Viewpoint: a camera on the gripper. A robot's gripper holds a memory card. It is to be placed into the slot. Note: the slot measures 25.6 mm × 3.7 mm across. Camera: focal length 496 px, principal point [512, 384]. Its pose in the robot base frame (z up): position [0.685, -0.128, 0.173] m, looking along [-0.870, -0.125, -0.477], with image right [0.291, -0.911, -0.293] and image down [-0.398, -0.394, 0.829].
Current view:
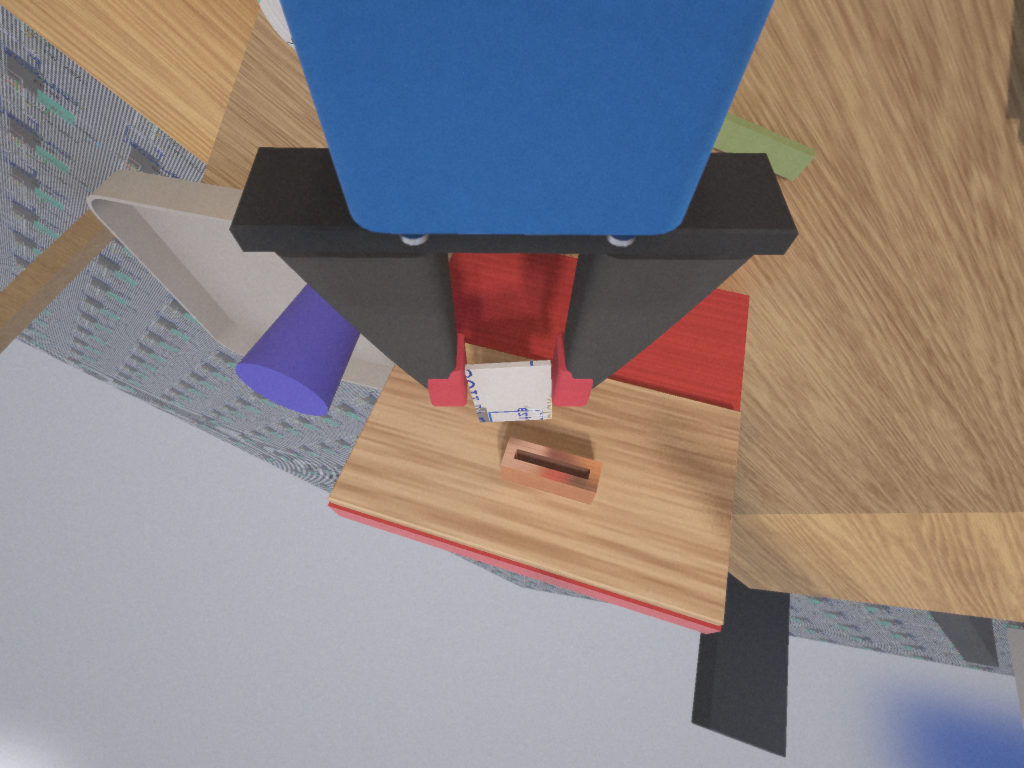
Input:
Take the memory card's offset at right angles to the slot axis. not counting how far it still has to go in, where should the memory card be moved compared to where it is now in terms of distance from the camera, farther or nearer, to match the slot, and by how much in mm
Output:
nearer, 11.5 mm

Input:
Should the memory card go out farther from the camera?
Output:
No

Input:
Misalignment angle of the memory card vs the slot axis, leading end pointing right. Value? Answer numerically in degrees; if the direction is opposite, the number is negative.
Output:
4

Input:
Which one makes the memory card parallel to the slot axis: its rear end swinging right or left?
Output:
Right

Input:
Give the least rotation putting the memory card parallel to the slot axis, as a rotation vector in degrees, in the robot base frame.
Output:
[0, 0, -4]

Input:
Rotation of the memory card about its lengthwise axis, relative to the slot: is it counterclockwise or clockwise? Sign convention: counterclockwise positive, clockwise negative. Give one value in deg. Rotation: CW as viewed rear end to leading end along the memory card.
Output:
18

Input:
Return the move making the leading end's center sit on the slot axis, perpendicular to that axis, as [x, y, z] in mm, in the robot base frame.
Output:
[4.7, -14.5, 8.6]

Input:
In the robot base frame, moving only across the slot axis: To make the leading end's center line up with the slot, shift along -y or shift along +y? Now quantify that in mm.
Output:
-y, 14.5 mm

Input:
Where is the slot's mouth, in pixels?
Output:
[551, 463]

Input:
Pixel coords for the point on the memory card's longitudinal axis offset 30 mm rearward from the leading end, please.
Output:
[508, 368]

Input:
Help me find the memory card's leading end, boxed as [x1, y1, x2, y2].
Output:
[479, 413, 552, 422]

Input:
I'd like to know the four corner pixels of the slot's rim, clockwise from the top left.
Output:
[516, 448], [590, 469], [588, 479], [513, 458]

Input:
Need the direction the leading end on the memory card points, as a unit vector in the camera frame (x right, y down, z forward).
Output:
[0.08, 0.52, 0.85]

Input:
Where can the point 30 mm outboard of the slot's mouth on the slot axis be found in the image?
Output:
[558, 425]

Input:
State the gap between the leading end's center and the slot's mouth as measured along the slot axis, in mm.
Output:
8.9 mm

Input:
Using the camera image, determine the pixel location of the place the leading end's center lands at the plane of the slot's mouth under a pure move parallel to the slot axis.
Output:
[515, 429]

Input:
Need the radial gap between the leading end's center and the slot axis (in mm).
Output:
17.5 mm
